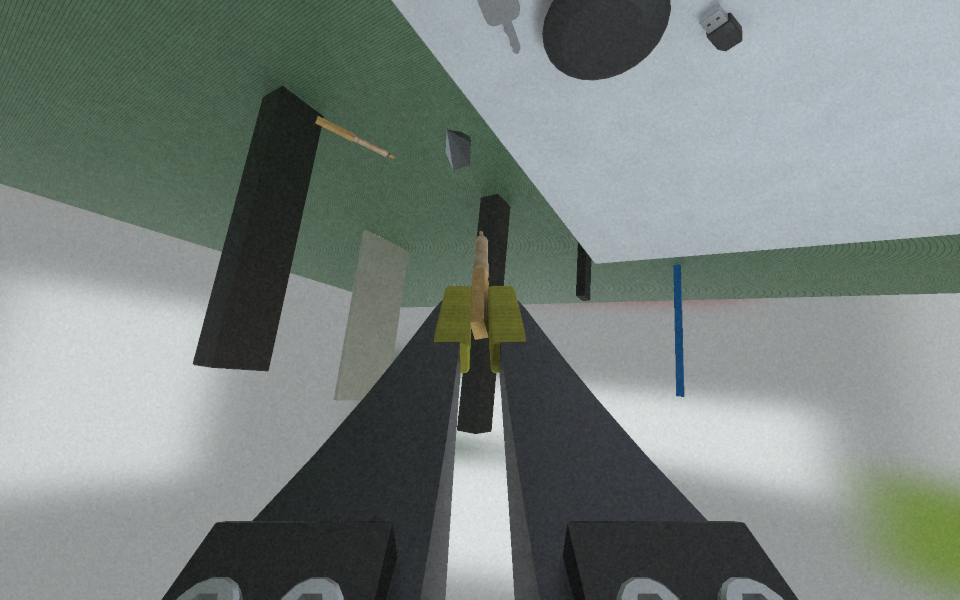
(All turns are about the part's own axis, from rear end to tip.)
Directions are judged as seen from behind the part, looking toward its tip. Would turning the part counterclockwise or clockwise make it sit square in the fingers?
clockwise
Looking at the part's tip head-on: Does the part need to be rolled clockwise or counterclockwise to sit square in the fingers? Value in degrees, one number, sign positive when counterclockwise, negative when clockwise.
13.1
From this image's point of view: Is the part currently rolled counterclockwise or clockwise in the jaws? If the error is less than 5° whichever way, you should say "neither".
counterclockwise
